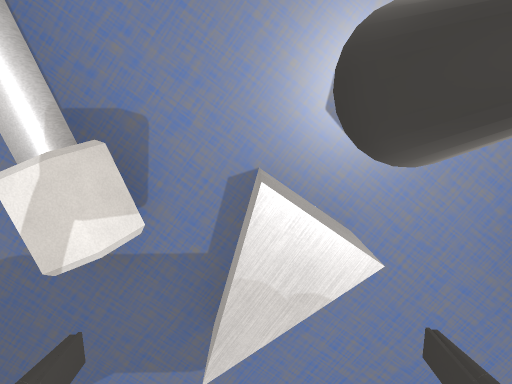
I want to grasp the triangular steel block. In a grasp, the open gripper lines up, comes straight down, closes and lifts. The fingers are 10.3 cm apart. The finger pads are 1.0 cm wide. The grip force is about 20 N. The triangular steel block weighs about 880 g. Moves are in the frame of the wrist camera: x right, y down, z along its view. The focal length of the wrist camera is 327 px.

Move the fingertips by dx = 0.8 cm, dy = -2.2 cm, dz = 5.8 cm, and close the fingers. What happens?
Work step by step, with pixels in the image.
Open fingertips: [163, 244] and [377, 242]
Their height above the table: 1.4 cm
Way in: clear.
The fingers overlap it by 3.0 cm from their tips.
Width at the pads: 5.8 cm
Once gripped, the pads press on it about 5° from head-on.
Weight: about 880 g
Center of mass: [277, 260], 1.4 cm horizontally from the middle of where it's gripped
The pads can hold that.
Answer: It's held firmly, and lifts cleanly.

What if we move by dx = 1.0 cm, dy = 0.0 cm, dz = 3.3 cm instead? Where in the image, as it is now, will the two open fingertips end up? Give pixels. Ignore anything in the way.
[151, 307] and [405, 304]

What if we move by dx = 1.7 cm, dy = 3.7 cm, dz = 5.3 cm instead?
[179, 372] and [401, 369]

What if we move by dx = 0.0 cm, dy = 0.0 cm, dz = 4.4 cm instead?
[137, 299] and [372, 296]

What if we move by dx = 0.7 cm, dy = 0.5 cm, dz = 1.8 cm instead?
[129, 337] and [415, 333]

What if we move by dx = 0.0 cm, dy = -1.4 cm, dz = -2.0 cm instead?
[42, 329] and [464, 323]

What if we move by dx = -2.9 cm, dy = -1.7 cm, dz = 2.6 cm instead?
[44, 270] and [314, 267]

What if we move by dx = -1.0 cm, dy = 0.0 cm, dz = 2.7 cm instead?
[96, 313] and [362, 309]
